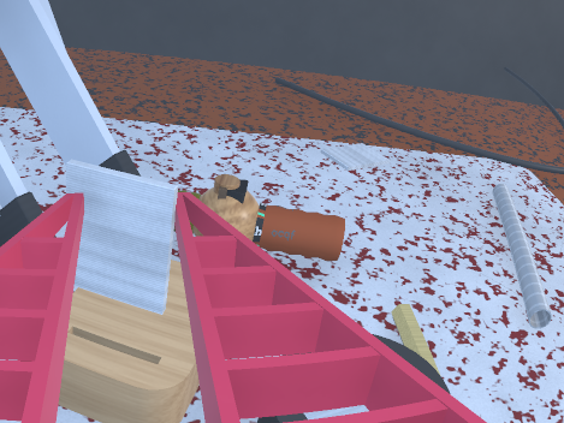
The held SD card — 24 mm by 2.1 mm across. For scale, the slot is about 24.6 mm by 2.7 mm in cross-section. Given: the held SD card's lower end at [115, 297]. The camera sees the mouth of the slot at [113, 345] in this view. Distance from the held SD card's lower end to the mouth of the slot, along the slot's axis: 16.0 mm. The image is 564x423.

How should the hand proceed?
It's lined up and straight, so slide it straight in.
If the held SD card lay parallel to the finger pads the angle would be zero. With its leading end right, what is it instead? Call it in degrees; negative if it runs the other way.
-3
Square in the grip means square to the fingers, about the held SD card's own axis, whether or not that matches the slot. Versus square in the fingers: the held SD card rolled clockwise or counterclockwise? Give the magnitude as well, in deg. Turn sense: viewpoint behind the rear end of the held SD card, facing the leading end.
Clockwise, 25°
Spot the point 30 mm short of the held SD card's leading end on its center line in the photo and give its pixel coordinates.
[120, 182]
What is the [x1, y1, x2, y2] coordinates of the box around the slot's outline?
[67, 326, 161, 364]
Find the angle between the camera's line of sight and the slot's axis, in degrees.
45°
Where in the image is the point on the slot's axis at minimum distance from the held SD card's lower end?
[115, 296]
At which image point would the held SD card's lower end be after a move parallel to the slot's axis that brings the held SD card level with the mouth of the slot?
[113, 345]
